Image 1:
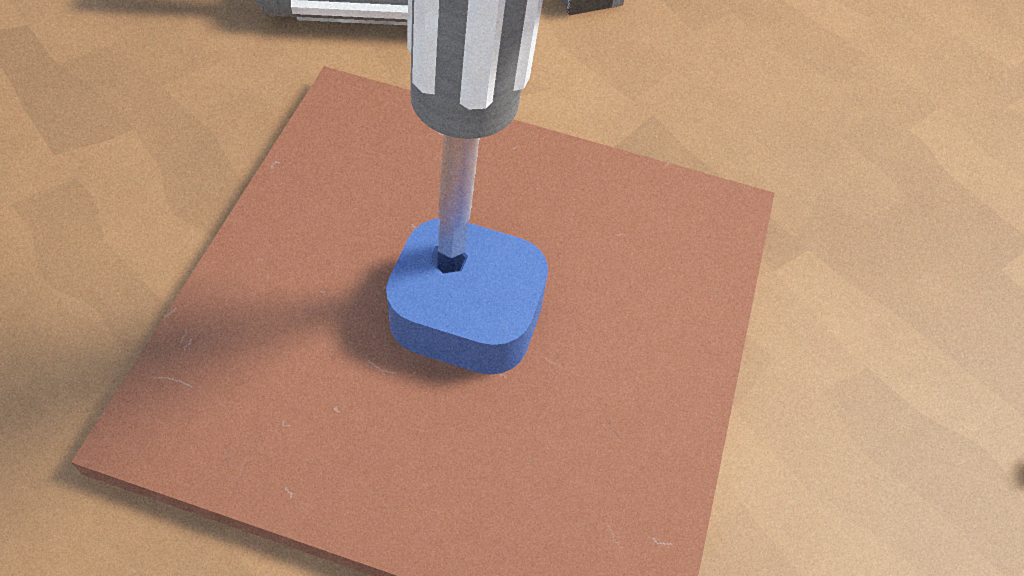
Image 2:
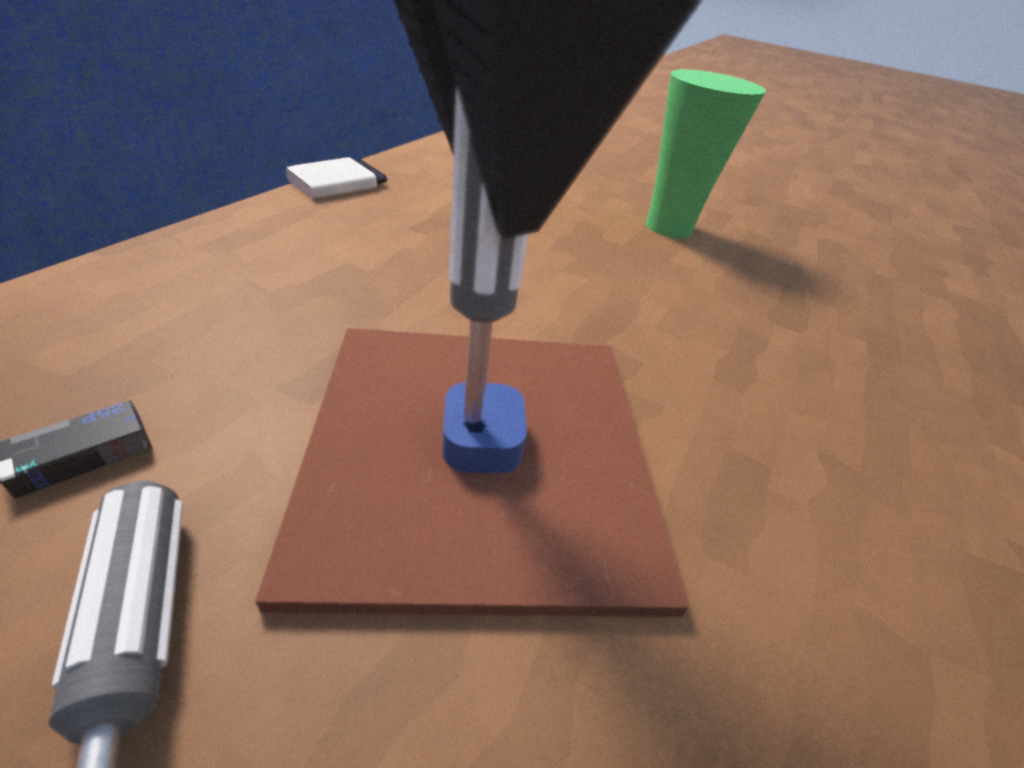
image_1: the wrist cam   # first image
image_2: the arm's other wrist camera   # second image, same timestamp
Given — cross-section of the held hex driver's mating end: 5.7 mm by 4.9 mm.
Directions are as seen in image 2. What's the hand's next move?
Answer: Swing the held hex driver's top 3° toward the camera, pivoting on its bottom. Turn it 20° clockwise, as seen from its top. Shift the held hex driver 1.0 mm right. Then slide it straight in.
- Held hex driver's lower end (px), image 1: (451,246)
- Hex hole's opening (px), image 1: (448,258)
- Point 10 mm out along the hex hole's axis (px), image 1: (448,226)
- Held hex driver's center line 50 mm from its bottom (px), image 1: (470,39)
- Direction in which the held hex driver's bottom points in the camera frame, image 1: [-0.11, 0.53, 0.84]
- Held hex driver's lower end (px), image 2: (472,417)
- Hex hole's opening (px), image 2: (475,424)
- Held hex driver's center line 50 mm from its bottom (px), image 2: (487,258)
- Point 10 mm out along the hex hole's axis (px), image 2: (477,399)
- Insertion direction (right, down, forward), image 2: [-0.12, 0.74, 0.66]
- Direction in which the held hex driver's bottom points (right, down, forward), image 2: [-0.11, 0.77, 0.62]
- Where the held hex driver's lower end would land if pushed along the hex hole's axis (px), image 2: (472,424)
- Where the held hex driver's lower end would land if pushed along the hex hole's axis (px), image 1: (451,254)
